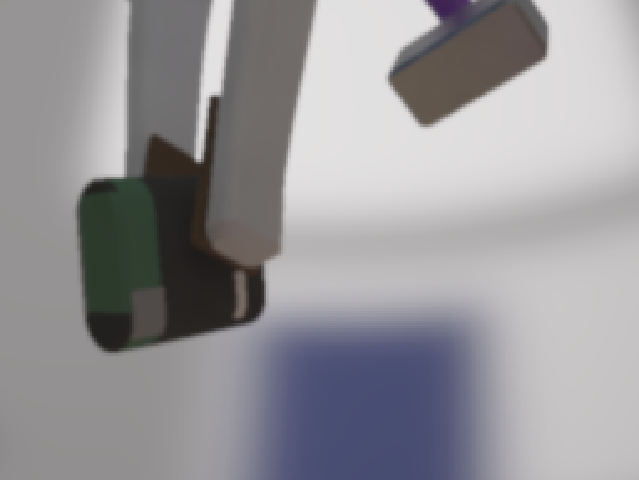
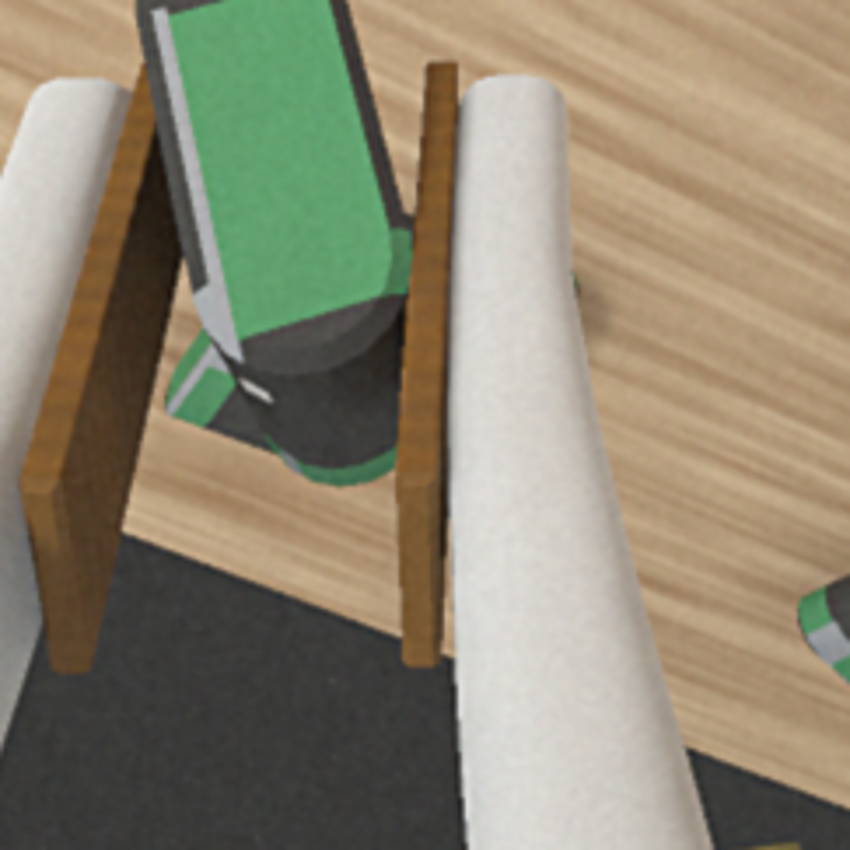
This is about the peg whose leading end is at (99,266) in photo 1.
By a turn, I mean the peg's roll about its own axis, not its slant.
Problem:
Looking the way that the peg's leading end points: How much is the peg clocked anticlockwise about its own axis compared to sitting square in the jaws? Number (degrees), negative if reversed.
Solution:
+17
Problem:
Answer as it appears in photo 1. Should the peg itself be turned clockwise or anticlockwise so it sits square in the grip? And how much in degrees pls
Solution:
17° anticlockwise
